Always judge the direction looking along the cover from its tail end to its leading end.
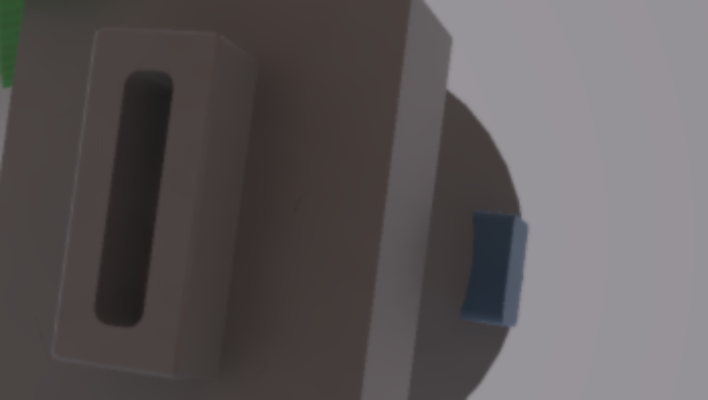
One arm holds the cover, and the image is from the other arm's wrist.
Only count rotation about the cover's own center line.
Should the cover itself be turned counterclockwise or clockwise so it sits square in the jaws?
clockwise

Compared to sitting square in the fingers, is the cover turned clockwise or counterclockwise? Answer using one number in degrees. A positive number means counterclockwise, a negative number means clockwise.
24
